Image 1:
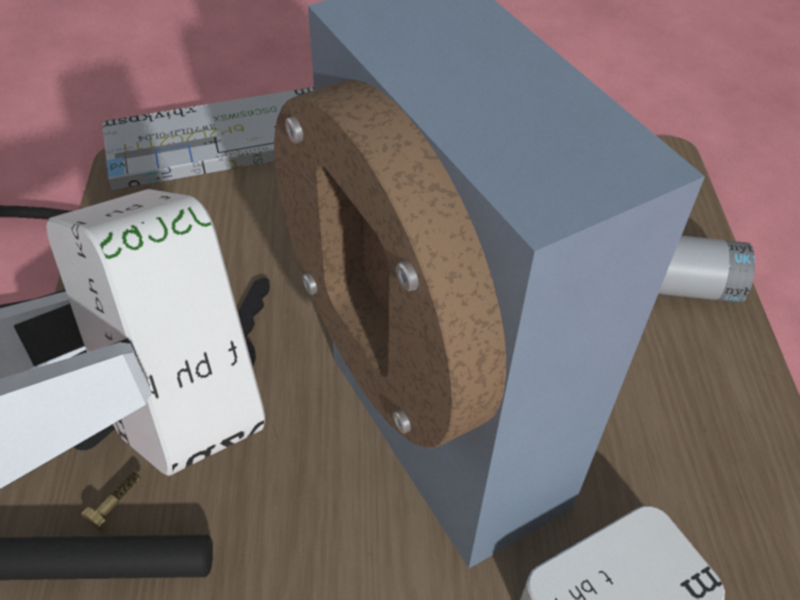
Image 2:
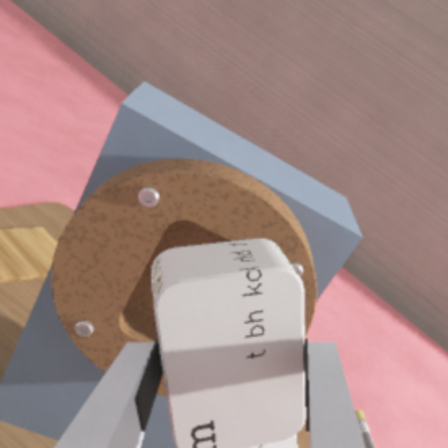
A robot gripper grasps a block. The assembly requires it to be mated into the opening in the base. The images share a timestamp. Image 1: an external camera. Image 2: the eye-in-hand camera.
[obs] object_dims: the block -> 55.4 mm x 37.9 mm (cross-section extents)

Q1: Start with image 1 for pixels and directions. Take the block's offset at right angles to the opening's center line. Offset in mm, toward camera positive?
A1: 19.2 mm
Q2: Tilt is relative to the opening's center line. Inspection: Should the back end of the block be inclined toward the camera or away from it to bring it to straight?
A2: The back end should be inclined 12.5° away from the camera.
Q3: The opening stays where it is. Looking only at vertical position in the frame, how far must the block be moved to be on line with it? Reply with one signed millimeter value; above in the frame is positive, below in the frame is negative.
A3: -6.6 mm
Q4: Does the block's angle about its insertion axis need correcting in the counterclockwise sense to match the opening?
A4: No.
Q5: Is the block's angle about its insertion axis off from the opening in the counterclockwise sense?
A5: Yes.
